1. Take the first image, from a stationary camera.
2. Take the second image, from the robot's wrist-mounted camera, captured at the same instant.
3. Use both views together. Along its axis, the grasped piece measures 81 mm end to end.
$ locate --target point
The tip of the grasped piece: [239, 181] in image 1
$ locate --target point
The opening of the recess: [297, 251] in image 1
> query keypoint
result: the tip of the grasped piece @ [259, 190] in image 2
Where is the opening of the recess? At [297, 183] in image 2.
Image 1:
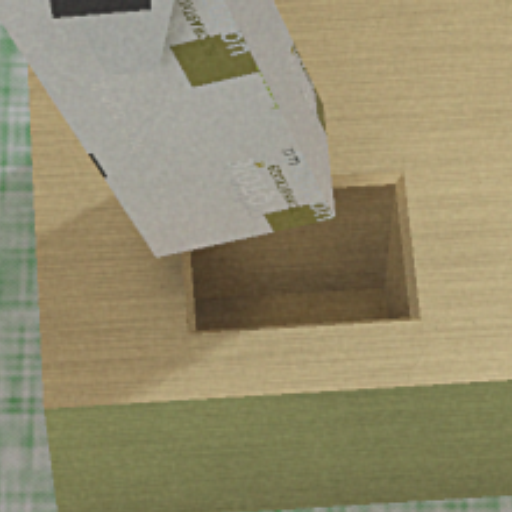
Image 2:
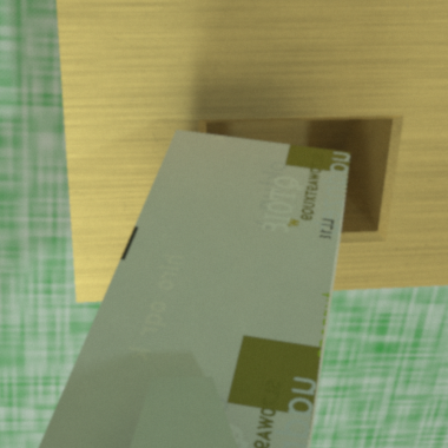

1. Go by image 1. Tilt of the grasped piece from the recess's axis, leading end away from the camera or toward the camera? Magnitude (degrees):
5 deg away
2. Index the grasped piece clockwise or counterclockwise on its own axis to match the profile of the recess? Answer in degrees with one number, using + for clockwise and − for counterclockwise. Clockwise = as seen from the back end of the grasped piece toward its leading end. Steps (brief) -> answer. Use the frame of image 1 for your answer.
Across its leading end, its midline runs from [151, 200] to [329, 161]
Matched to the recess, that would run from [151, 200] to [329, 161]
So it's rolled about 0°
Final answer: 0
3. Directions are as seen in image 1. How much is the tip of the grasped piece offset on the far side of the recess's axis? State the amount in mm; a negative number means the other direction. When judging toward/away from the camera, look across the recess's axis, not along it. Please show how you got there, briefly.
Image 1: leading end at [239, 181], recess at [297, 251]
Image 2: leading end at [259, 190], recess at [297, 183]
Let g be the gap along the axis, d the offset away from image 1's camera, and s the offset to the right in image 1
s ≈ -10.1 mm
In image 1 it looks 11.4 mm out along the axis: 0.55 g + 0.84 d + 0.02 s = 11.4
In image 2 it looks -0.8 mm out along the axis: 0.57 g - 0.76 d + 0.31 s = -0.8
Solving: g = 12.0 mm, d = 5.9 mm
Final answer: 5.9
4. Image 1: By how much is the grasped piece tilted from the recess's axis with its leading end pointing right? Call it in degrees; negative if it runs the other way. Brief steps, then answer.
Leading end at [239, 181]
30 mm back along its center line: [188, 89]
If it were straight, that would be at [240, 72]
The difference has a component of 51.6 px left
At about 6.26 px/mm, that's 51.6 / 6.26 = 8.2 mm
Its back end leans asin(8.2 / 30) = 16° that way, so its leading end points right
Final answer: 16
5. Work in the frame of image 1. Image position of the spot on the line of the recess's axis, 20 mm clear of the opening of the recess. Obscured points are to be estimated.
[299, 184]
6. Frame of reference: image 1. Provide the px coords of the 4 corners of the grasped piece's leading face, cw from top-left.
[147, 145], [323, 104], [335, 218], [156, 257]
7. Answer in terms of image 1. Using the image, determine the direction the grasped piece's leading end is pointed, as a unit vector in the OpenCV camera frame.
[0.28, 0.31, 0.91]
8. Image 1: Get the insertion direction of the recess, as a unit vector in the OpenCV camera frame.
[0.01, 0.40, 0.92]
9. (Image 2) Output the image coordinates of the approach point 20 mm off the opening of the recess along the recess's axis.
[315, 244]
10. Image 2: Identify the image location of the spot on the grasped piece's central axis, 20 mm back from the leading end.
[240, 261]
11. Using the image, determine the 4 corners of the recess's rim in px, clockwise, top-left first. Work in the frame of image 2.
[207, 126], [395, 122], [379, 235], [204, 242]
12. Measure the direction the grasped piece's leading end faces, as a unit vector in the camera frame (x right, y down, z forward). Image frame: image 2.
[0.17, -0.54, 0.82]
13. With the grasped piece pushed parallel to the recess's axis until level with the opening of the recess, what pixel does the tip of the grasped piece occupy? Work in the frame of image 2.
[252, 155]
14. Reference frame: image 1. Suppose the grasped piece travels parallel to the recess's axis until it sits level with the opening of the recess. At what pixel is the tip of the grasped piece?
[239, 221]
